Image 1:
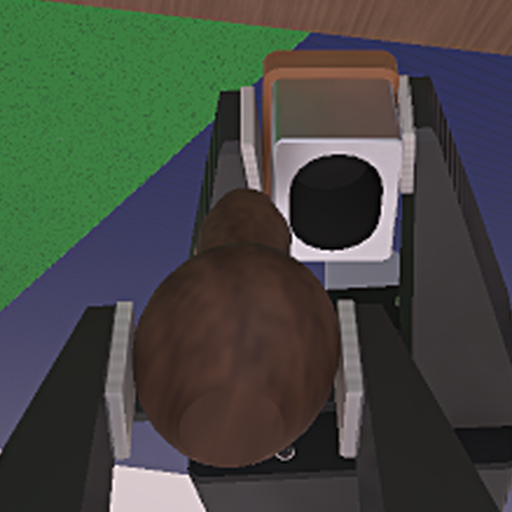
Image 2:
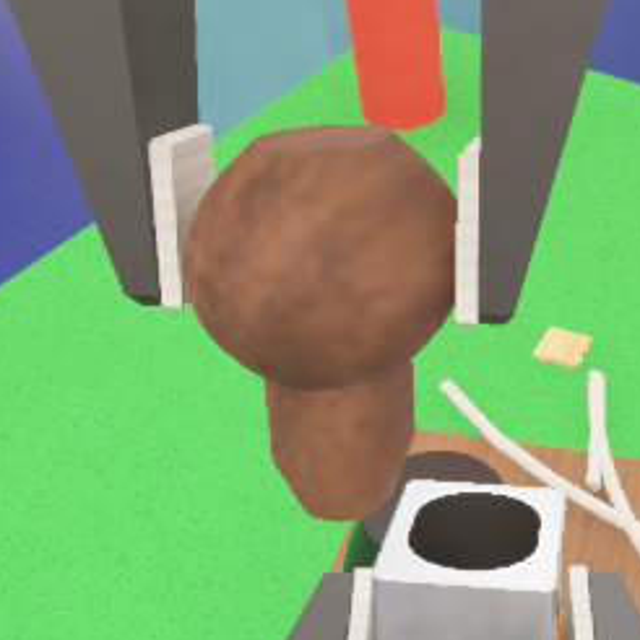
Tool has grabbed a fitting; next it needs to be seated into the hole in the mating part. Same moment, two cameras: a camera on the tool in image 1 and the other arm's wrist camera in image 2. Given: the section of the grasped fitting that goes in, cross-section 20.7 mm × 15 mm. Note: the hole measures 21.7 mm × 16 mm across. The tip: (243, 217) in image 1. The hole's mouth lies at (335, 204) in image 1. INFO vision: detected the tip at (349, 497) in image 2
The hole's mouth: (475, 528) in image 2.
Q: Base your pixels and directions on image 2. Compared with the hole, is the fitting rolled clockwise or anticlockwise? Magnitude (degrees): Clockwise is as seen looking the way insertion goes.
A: clockwise, 12°
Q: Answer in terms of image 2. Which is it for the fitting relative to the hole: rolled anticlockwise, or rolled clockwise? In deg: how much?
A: clockwise, 12°
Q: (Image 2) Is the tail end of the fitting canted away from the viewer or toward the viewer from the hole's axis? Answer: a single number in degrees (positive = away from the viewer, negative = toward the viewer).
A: -1
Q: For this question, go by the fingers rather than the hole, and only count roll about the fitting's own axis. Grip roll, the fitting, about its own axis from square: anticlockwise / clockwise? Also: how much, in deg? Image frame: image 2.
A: clockwise, 12°
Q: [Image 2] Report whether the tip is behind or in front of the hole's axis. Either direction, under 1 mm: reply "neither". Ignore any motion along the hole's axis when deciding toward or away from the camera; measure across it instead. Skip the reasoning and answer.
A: behind
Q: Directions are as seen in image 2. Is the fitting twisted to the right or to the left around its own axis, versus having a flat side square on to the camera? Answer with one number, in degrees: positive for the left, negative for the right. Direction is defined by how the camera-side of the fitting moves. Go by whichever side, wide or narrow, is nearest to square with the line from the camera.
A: +26
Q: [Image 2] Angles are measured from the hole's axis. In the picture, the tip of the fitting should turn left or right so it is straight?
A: left
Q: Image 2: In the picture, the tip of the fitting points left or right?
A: right
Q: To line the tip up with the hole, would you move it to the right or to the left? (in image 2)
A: right
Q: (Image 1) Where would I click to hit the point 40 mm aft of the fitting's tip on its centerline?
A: (232, 409)
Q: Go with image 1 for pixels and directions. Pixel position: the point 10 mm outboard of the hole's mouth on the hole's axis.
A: (339, 243)
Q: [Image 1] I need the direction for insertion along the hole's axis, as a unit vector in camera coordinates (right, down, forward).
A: [-0.02, -0.64, 0.77]
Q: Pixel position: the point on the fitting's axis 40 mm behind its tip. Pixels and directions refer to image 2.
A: (325, 169)
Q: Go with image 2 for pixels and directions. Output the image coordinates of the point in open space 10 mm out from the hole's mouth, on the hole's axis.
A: (477, 454)
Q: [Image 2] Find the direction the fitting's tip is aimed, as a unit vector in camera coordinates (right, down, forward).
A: [0.01, 0.91, 0.42]
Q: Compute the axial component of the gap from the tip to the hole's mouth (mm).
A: 3.2 mm
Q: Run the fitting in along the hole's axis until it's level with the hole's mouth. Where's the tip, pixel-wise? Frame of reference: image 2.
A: (349, 520)
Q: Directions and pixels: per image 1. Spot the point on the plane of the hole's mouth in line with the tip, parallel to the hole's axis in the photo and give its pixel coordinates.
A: (243, 205)
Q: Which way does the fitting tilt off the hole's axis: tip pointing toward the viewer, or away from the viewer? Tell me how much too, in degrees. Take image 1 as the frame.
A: toward, 1°
